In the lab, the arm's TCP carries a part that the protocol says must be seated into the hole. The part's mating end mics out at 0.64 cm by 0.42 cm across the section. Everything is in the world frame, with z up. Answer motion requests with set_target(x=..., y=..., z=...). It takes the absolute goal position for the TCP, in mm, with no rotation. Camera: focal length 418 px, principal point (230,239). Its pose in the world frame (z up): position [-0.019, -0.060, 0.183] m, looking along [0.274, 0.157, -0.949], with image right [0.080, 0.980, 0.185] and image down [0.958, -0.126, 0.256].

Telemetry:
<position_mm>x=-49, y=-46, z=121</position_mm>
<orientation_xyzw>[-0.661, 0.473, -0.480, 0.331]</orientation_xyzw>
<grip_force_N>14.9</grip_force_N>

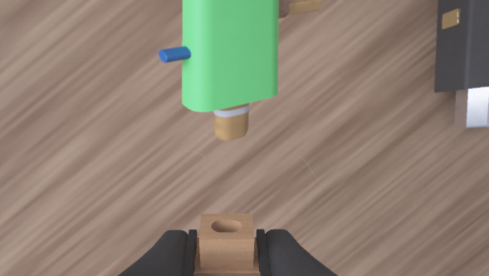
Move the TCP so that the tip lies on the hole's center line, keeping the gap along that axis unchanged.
set_target(x=-50, y=-47, z=119)

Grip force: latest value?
14.9 N
